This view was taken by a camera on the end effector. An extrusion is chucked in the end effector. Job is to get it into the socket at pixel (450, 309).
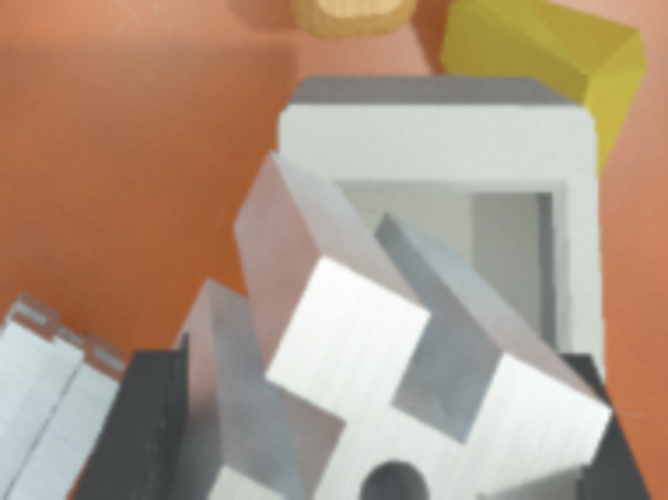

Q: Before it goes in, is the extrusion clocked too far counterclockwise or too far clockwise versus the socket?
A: clockwise

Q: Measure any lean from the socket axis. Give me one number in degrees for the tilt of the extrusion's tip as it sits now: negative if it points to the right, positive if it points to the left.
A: +7.7°

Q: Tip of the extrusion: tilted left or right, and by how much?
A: Left by 7.7°

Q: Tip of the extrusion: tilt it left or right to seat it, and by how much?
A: Right by 7.7°

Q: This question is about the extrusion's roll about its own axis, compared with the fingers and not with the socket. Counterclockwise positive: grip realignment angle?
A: +26.9°

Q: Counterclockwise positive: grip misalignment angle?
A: -26.9°

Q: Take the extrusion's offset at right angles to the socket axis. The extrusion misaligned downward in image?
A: No

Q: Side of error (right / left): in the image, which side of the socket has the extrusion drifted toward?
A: Left
